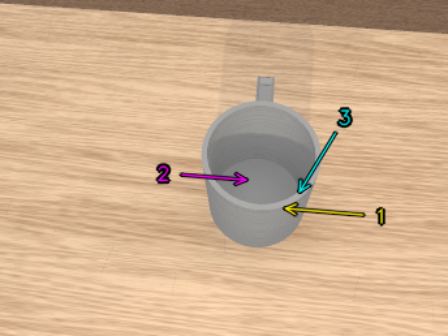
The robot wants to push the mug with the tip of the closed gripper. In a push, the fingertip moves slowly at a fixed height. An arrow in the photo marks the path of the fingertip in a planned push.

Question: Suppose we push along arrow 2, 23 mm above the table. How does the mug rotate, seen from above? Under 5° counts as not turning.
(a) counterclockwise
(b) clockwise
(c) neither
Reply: c

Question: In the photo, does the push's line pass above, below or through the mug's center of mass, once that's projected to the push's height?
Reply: Through it

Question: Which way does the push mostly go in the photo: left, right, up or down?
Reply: right
